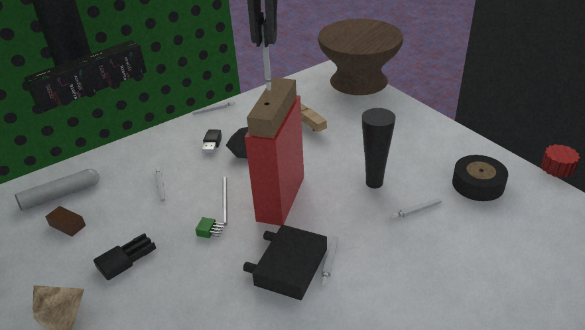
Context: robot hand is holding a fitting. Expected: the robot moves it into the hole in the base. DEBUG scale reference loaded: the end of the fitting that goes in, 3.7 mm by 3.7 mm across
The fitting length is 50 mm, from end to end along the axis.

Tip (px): (269, 89)
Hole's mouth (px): (266, 103)
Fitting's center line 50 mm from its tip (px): (263, 26)
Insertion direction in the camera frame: [0.04, 0.78, 0.62]
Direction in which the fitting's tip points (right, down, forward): [0.04, 0.78, 0.62]
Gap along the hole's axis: 12 mm
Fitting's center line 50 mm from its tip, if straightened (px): (263, 26)
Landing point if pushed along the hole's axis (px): (270, 103)
